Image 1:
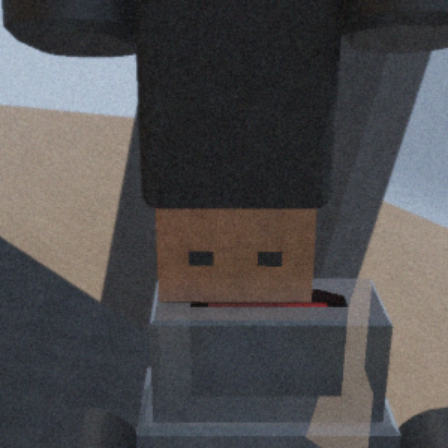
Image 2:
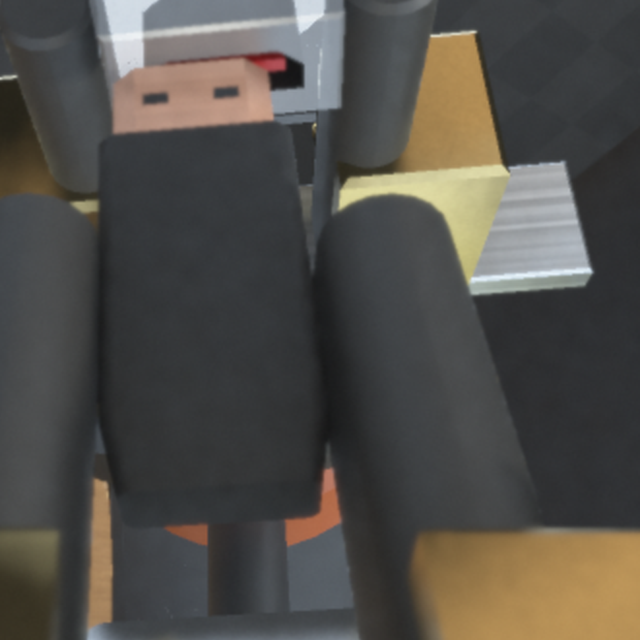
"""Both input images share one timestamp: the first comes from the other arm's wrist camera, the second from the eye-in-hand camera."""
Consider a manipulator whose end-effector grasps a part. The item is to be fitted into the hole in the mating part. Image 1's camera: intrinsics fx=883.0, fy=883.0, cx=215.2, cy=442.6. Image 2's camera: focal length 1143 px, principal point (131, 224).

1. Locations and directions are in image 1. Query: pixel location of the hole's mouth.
(267, 298)
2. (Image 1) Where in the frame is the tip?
(234, 295)
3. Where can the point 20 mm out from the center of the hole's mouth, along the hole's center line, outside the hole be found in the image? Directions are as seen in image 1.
(274, 67)
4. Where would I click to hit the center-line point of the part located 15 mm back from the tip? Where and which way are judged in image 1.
(236, 128)
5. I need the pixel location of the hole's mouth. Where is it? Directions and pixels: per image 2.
(224, 76)
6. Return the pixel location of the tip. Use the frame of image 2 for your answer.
(190, 79)
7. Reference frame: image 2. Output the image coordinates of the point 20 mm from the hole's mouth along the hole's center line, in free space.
(241, 252)
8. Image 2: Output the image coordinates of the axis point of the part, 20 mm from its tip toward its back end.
(202, 256)
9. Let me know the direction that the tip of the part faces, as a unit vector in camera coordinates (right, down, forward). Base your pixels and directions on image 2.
[-0.02, -0.79, 0.62]
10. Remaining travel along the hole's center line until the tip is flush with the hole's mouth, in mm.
0.1 mm
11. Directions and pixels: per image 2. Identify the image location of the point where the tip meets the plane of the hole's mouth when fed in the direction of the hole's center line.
(189, 78)
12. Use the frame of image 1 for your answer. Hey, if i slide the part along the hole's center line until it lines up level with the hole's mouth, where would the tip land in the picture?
(234, 297)
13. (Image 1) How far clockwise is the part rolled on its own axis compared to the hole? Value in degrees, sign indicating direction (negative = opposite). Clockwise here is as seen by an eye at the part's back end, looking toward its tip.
1
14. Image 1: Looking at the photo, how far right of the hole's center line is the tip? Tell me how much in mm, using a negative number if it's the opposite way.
-3.1
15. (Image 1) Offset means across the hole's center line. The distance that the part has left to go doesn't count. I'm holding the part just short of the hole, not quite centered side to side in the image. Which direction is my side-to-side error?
Leftward.
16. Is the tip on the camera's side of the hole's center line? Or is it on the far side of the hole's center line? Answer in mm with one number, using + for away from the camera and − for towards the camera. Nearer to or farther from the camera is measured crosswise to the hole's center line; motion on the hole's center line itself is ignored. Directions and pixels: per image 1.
0.1
